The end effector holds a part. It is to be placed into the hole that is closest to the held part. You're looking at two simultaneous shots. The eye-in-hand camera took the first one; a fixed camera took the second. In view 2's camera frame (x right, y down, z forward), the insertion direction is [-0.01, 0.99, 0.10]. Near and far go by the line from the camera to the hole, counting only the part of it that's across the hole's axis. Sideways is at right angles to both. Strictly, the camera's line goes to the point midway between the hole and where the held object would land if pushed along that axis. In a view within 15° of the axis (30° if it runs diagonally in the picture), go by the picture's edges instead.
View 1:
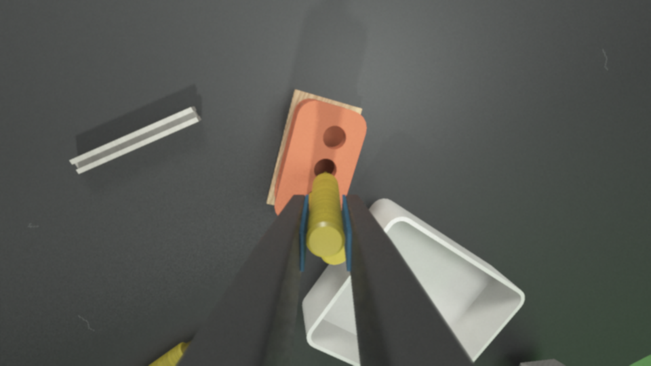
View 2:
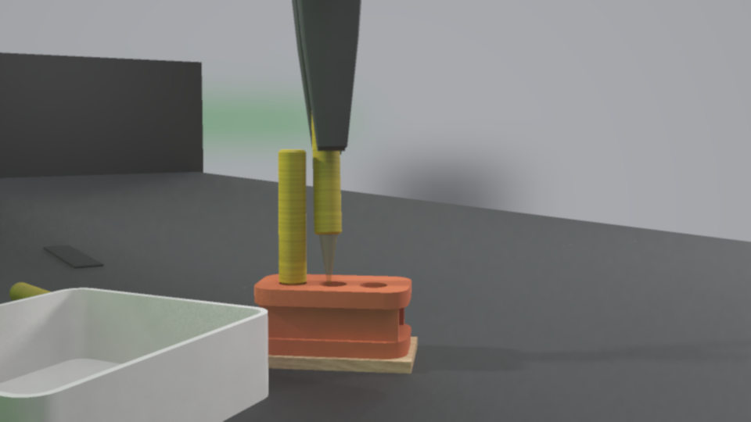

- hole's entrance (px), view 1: (325, 169)
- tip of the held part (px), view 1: (325, 173)
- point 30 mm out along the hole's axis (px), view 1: (335, 186)
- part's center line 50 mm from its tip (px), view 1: (325, 207)
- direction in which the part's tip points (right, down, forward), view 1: [0.00, -0.29, 0.96]
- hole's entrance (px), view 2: (332, 284)
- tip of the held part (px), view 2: (328, 283)
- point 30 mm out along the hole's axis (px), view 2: (332, 214)
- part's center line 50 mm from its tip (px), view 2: (326, 167)
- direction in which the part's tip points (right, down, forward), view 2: [0.02, 1.00, -0.05]
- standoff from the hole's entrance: 0 mm
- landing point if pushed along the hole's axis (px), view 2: (328, 284)
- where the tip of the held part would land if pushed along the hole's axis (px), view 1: (325, 173)
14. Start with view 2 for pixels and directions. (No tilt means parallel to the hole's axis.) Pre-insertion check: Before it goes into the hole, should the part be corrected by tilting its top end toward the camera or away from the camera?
Its top end should be tilted 9° toward the camera.
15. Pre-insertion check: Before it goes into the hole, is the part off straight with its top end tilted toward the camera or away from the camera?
Its top end is tilted 9° away from the camera.
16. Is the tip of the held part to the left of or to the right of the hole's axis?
left
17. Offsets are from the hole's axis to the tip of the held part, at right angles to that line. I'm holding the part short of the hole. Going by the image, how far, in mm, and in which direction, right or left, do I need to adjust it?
2 mm, right
